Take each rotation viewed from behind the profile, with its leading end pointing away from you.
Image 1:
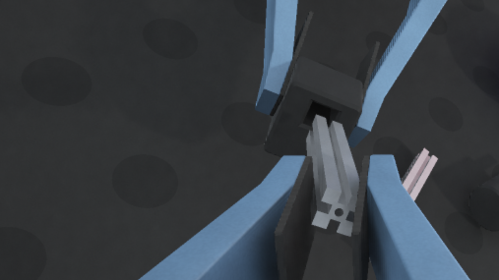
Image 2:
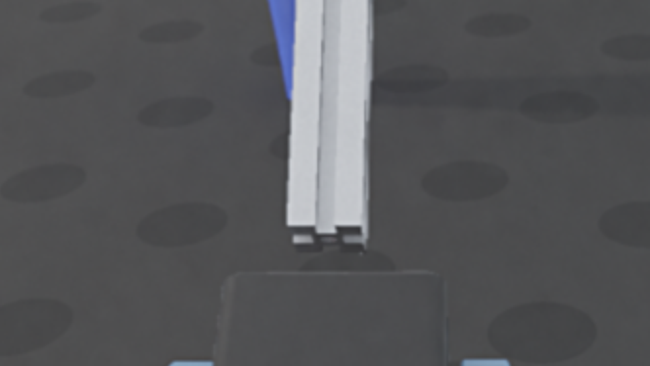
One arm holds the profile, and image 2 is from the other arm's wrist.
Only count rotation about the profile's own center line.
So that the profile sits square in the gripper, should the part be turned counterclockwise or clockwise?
Counterclockwise
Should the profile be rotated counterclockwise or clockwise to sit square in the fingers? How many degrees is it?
Counterclockwise, 24.1°
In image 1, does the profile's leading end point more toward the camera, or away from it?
Away
